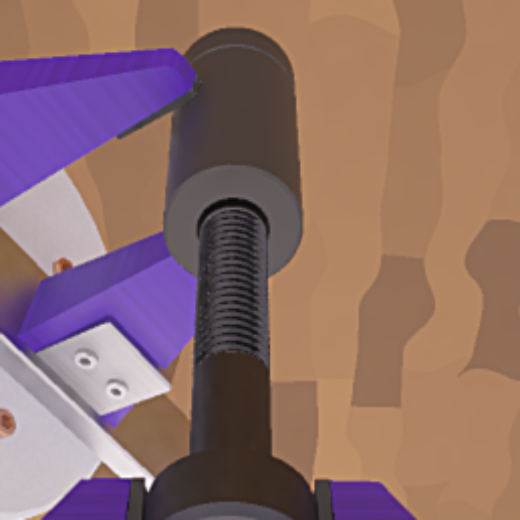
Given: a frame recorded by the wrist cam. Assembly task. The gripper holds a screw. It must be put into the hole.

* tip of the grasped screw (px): [233, 234]
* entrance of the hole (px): [232, 230]
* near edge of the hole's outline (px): [233, 197]
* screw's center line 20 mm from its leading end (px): [231, 345]
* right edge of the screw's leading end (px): [266, 234]
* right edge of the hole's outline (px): [269, 230]
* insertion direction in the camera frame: [0.03, -0.74, 0.67]
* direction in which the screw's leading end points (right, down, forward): [0.03, -0.74, 0.67]
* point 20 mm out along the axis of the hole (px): [231, 330]
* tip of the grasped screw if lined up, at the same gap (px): [232, 280]
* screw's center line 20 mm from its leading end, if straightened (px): [231, 345]
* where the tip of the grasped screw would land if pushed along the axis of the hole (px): [233, 185]
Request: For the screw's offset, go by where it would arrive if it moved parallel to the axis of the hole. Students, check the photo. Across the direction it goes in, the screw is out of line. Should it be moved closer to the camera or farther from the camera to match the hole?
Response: Farther
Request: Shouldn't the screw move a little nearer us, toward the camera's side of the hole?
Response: No
